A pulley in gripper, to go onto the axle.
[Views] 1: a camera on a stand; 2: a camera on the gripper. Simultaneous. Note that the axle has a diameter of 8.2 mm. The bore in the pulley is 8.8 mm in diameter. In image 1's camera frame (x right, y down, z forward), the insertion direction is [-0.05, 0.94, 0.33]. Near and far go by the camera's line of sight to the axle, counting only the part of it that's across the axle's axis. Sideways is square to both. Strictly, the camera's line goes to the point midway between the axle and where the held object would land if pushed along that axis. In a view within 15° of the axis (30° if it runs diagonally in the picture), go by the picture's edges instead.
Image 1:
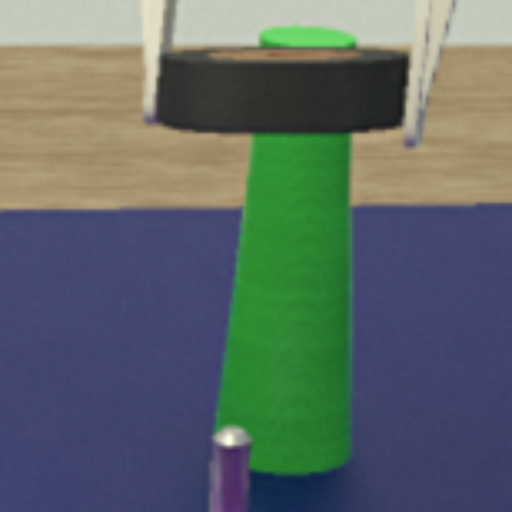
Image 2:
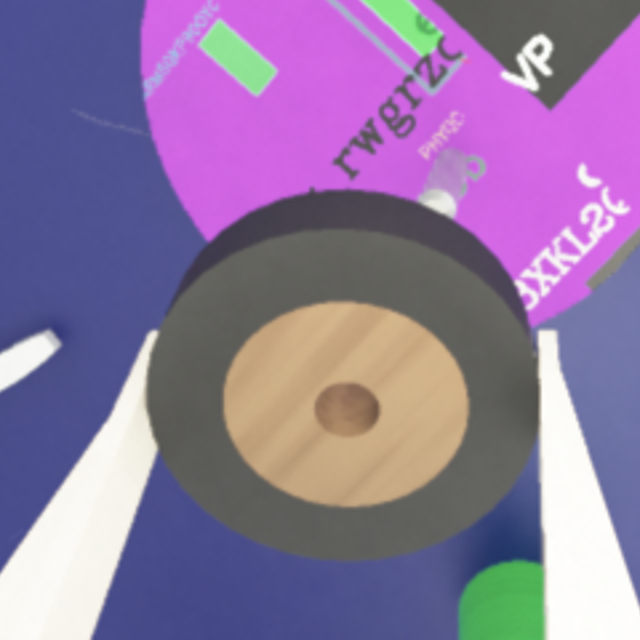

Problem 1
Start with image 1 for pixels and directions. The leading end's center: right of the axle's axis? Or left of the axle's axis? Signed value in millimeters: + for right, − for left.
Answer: 7
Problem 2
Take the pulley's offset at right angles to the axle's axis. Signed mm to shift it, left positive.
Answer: 7 mm
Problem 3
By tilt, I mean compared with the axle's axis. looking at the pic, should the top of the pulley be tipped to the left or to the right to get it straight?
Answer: right
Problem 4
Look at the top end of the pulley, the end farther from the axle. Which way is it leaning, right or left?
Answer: Left
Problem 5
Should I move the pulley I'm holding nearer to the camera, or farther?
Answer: I should move it nearer.
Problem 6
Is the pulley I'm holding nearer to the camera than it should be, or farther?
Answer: It's farther than it should be.
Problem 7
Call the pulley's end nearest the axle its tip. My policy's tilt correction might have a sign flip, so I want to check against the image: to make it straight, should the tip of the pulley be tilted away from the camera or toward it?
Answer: The tip should be tilted away from the camera.
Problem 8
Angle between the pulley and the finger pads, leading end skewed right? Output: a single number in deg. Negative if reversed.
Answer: 4
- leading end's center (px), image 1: (284,124)
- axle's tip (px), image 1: (232,431)
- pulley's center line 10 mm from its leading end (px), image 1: (284,75)
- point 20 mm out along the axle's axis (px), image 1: (237,342)
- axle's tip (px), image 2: (435,210)
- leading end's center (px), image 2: (353,356)
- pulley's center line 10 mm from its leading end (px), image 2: (349,392)
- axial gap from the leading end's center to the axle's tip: 67 mm
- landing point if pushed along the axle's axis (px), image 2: (405,235)
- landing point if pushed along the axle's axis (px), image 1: (266,427)
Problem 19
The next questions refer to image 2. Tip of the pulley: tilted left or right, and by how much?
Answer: Left by 8°
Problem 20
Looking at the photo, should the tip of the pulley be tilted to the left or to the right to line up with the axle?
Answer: To the right.
